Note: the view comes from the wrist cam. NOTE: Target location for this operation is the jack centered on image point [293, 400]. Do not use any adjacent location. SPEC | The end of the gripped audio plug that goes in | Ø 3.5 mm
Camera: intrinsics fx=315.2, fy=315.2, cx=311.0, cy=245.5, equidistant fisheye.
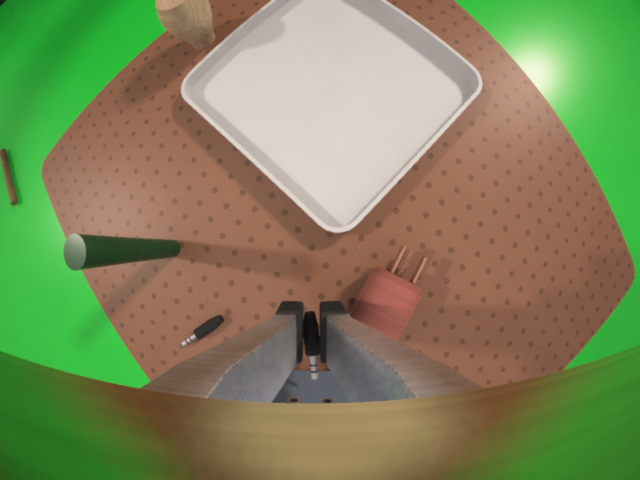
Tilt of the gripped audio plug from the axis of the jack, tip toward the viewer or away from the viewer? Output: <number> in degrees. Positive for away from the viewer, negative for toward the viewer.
+1.1
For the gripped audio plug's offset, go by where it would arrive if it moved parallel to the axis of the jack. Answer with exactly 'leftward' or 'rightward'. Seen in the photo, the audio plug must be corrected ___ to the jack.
leftward
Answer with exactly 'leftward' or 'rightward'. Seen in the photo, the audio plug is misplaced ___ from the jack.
rightward
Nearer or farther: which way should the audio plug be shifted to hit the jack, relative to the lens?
Nearer
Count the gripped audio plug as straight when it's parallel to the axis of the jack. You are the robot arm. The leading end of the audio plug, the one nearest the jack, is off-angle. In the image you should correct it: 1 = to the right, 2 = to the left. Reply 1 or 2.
2
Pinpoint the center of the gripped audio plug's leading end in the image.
(314, 379)
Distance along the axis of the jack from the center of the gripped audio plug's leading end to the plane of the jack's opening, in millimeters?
9.4 mm
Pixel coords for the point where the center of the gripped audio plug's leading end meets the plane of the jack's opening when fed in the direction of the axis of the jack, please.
(314, 395)
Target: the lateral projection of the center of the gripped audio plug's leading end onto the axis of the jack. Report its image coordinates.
(293, 383)
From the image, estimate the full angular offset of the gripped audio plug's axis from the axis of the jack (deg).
3.1
